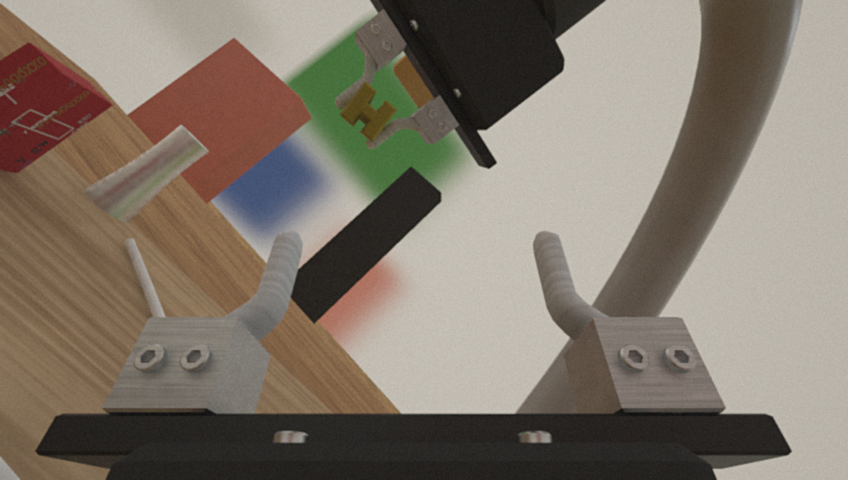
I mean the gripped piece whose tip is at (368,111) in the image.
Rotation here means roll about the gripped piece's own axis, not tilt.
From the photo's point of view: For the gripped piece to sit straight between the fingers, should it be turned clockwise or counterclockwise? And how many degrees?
Clockwise, 13.5°

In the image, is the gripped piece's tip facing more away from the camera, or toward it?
Toward

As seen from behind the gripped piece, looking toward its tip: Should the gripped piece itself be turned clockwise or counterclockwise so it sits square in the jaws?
Counterclockwise

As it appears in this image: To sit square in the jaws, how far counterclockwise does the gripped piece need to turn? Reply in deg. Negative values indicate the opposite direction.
-13.5
